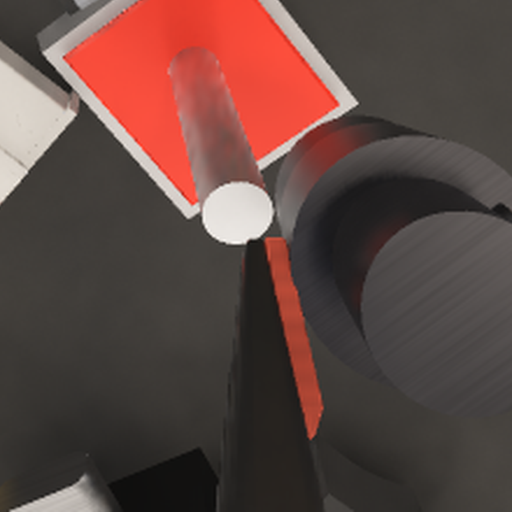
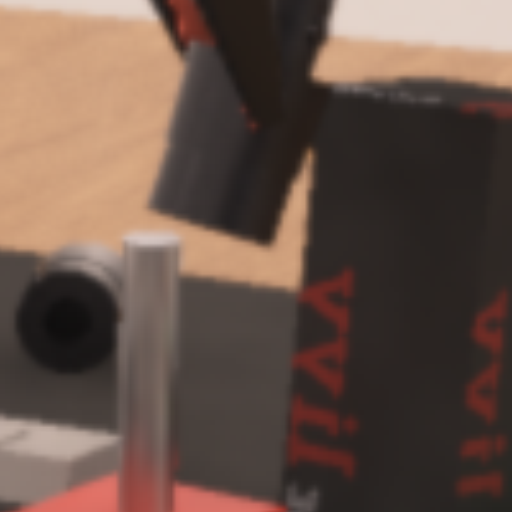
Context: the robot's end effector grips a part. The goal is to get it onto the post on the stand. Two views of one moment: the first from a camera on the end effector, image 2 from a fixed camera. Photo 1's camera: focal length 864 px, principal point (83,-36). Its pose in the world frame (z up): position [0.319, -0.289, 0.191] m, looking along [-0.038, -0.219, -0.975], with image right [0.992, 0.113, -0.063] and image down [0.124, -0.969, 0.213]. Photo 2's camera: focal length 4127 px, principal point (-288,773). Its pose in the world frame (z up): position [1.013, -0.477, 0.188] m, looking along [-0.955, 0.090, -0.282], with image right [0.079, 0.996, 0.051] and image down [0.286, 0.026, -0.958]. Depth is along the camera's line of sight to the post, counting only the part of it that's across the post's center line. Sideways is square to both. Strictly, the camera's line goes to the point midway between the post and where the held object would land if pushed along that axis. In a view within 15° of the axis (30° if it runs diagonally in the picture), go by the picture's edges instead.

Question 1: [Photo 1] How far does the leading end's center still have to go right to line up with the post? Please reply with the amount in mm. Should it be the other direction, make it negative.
-15.5
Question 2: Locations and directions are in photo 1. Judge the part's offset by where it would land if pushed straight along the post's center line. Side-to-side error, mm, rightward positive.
15.5 mm
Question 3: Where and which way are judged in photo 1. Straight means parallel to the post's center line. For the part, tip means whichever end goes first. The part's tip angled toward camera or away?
away
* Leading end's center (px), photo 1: (360,199)
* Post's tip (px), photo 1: (237,213)
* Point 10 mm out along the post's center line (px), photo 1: (251,259)
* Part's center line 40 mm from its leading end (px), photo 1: (458,306)
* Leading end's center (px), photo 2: (208,229)
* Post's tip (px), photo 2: (152,238)
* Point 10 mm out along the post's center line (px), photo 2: (153,179)
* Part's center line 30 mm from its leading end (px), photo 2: (267,50)
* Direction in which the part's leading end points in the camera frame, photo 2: [-0.30, 0.94, 0.17]
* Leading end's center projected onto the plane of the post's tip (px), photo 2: (207,257)
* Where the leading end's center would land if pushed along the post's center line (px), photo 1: (349,180)
